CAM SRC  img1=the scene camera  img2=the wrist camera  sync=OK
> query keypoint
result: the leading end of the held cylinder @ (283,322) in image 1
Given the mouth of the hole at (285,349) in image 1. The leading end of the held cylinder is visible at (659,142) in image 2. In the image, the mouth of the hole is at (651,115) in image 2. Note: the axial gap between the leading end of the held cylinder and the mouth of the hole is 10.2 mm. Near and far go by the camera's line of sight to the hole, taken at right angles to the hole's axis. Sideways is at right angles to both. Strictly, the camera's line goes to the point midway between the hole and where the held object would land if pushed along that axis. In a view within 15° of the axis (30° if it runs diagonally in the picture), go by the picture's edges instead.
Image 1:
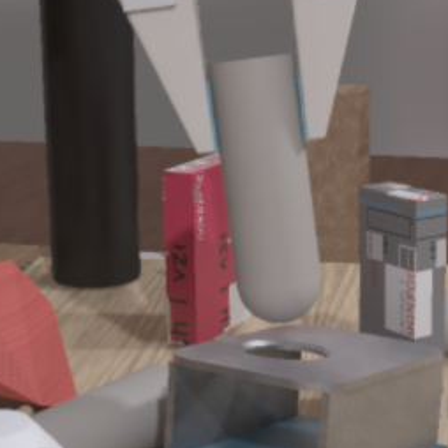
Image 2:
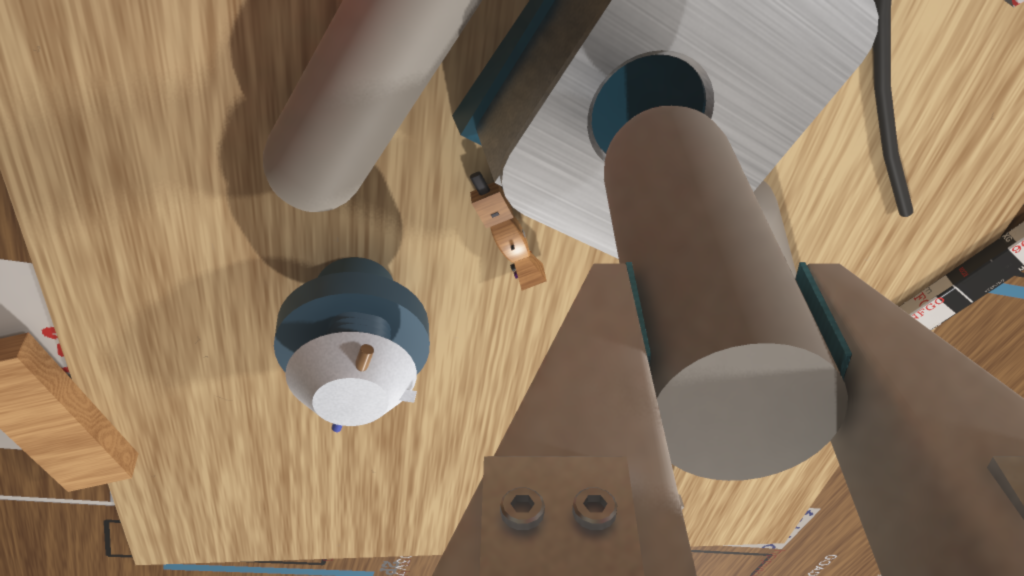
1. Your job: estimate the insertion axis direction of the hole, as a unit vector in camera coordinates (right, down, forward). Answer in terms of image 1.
[-0.06, 0.99, 0.13]
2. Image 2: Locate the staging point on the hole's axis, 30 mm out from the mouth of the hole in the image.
(695,171)
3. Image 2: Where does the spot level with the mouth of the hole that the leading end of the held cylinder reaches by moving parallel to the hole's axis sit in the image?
(645,124)
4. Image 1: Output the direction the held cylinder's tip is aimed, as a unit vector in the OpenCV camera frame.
[0.13, 0.98, 0.13]
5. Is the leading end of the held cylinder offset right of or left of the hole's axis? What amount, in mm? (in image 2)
2.5 mm left
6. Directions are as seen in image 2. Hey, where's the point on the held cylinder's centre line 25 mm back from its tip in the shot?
(676,195)
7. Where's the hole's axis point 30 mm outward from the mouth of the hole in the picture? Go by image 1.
(290,264)
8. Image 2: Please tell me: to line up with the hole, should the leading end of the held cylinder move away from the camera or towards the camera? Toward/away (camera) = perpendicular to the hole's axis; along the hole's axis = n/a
Towards
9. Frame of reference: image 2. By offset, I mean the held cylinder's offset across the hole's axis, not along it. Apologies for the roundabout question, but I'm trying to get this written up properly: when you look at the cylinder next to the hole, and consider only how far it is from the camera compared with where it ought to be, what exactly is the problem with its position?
It's too far from the camera
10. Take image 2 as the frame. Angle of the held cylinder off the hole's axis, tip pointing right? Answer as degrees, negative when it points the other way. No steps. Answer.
9
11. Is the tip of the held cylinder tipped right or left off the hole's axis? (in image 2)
Right
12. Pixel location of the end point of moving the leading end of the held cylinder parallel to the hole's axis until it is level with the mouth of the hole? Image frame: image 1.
(282,351)
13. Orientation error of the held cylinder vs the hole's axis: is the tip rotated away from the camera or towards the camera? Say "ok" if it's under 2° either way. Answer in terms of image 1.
ok
